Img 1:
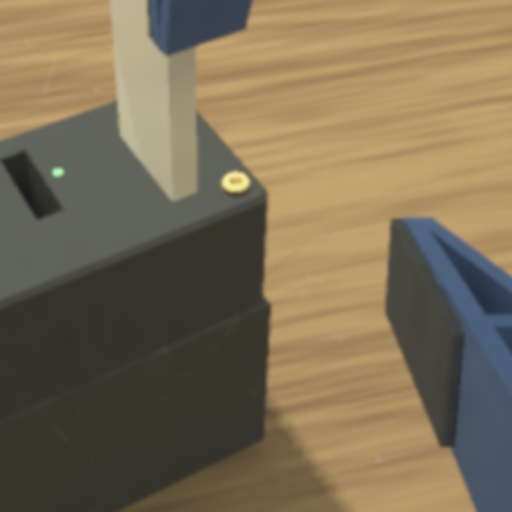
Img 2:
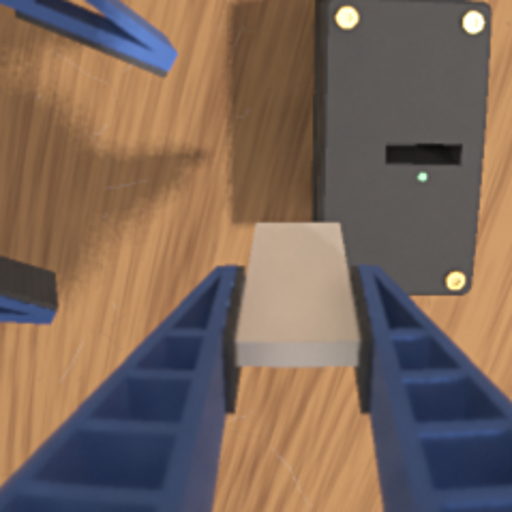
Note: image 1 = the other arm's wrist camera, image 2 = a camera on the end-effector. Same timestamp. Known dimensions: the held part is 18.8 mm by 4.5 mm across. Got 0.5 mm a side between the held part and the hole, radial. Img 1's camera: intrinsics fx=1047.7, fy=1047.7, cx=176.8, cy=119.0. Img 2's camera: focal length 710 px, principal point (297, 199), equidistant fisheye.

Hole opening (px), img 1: (30, 183)
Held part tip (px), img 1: (157, 163)
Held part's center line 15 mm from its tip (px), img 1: (154, 92)
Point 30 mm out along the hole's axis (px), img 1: (12, 62)
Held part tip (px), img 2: (297, 231)
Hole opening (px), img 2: (423, 154)
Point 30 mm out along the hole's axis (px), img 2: (447, 185)
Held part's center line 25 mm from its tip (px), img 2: (297, 274)
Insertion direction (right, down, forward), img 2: [0.00, -0.29, 0.96]
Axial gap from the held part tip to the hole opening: 25.5 mm
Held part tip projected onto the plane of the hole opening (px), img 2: (297, 199)
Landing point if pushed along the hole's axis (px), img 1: (162, 267)
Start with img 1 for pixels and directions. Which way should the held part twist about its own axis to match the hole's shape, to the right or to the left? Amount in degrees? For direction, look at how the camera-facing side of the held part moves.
1° left
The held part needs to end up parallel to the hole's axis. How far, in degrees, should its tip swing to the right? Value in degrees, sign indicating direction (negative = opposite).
0
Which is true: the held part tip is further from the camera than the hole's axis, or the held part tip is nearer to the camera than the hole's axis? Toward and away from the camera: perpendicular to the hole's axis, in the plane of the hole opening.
Nearer
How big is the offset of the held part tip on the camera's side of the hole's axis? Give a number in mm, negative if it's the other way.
+26.1
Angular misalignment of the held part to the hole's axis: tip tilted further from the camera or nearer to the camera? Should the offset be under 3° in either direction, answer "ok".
ok
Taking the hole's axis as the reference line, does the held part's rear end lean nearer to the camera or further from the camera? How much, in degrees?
0°
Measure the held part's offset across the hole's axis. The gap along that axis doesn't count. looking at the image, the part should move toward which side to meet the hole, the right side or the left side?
the left side
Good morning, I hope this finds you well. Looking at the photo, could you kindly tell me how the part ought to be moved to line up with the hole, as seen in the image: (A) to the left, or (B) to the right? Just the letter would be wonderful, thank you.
A
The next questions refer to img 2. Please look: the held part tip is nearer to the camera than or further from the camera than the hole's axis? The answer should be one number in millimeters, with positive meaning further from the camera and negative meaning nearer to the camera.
+0.8
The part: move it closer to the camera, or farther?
Closer
